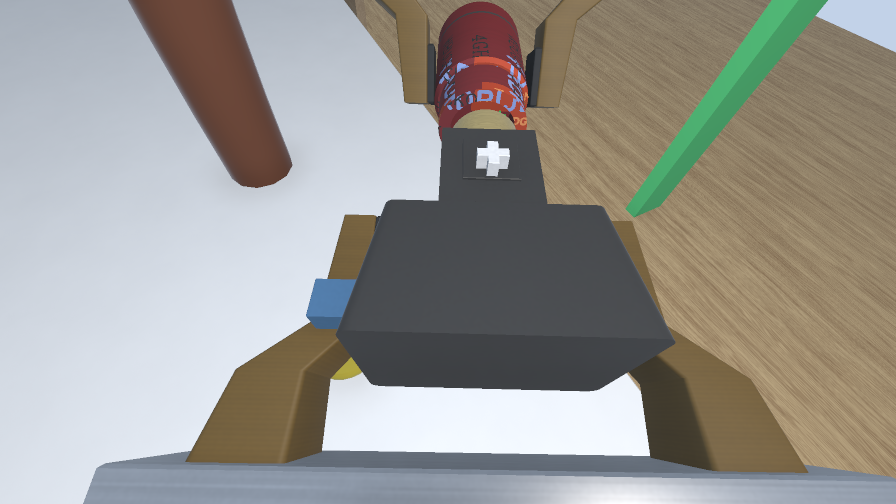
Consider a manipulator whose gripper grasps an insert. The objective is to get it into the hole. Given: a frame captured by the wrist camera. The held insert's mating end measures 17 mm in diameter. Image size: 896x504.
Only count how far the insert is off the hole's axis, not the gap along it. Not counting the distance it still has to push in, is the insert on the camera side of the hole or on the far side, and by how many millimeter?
On the camera side, 2 mm.
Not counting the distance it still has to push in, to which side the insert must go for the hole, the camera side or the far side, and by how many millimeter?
To the far side, 2 mm.
